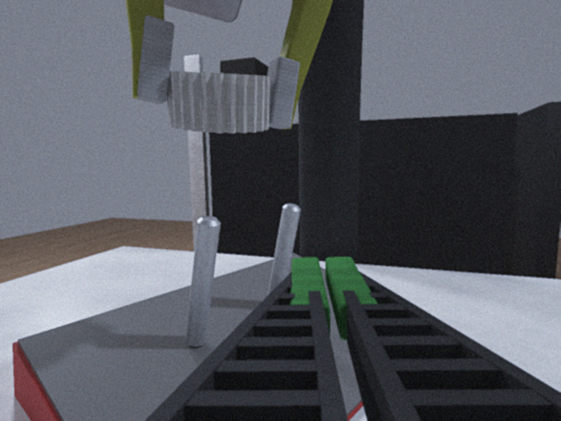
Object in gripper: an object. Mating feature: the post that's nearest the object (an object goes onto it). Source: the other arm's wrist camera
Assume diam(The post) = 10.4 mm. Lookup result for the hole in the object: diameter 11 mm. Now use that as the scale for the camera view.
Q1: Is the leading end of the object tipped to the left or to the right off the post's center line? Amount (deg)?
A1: 7° right
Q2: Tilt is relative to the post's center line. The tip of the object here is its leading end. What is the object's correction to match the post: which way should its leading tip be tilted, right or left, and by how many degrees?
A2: Left, 7 degrees
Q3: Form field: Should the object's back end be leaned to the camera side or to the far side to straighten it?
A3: The back end should be leaned 2° to the far side.
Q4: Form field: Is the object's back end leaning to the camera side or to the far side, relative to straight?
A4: The back end leans 2° to the camera side.
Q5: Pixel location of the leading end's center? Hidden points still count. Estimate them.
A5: (220, 126)
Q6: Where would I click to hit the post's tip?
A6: (209, 218)
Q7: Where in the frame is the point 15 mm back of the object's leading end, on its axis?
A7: (219, 89)
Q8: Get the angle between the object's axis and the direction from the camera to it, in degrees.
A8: 83
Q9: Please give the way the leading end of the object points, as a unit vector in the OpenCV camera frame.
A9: [-0.05, 0.94, 0.34]
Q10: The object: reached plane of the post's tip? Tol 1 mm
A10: No
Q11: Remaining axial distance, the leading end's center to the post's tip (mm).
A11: 42 mm
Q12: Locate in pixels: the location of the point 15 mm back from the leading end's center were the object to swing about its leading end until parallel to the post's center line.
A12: (224, 89)
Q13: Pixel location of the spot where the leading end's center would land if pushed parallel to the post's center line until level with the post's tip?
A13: (209, 218)
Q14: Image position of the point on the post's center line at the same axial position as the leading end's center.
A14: (220, 126)
